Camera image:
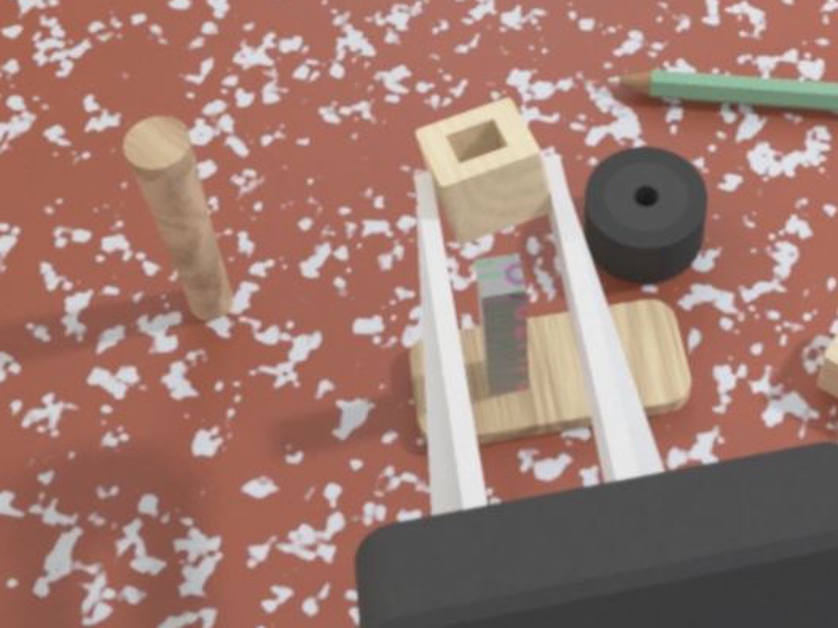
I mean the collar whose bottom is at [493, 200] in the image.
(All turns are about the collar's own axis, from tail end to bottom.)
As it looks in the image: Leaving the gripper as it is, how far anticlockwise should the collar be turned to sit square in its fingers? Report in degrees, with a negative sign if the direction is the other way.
-9

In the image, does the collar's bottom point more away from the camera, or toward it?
away

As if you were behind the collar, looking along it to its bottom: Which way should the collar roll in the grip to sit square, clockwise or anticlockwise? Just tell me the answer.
clockwise
